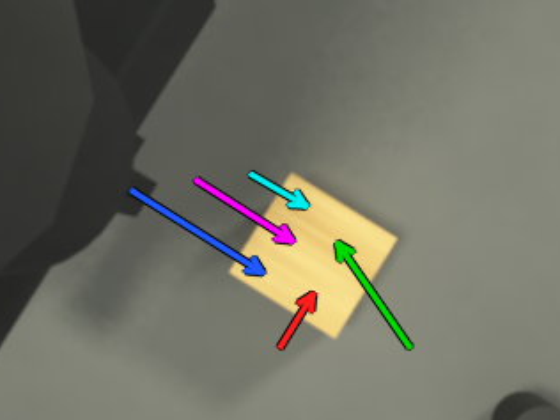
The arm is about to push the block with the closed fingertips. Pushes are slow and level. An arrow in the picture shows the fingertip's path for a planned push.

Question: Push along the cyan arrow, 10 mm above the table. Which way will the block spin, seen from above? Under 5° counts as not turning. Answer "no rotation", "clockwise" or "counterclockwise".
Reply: clockwise
